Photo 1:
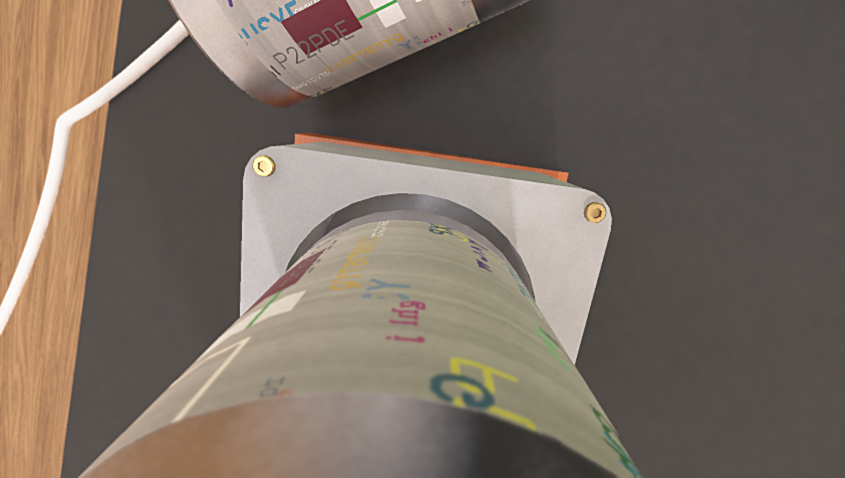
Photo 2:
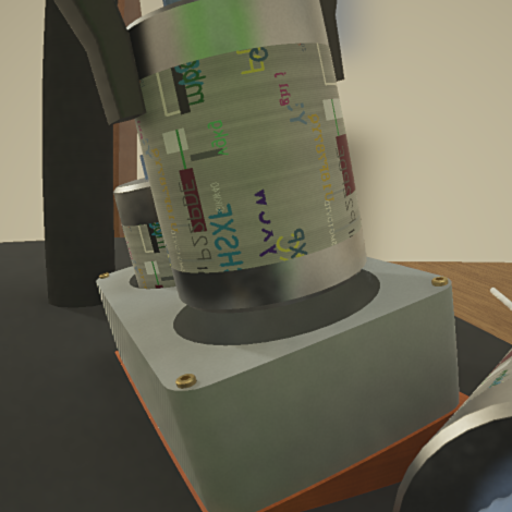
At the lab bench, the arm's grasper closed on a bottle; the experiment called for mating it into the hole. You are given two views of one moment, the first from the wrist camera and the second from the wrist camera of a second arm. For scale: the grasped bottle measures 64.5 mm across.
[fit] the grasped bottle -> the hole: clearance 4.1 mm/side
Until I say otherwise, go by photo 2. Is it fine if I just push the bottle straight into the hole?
Yes. It's lined up and straight, so slide it straight in.
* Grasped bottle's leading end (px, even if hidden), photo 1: (405, 329)
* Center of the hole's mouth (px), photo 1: (406, 321)
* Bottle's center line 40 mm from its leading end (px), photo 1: (392, 442)
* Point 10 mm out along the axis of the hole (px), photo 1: (404, 338)
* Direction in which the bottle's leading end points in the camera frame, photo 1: [0.01, -0.26, 0.97]
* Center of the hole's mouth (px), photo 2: (275, 298)
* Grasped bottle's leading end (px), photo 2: (273, 277)
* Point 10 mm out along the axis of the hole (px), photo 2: (269, 271)
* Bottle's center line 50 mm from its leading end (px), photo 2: (242, 131)
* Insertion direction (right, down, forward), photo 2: [0.19, 0.92, 0.34]
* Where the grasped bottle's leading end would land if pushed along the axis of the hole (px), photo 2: (277, 299)
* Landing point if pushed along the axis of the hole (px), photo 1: (406, 316)
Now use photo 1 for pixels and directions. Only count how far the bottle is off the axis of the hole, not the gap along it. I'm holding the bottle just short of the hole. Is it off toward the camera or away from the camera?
It's off toward the camera.
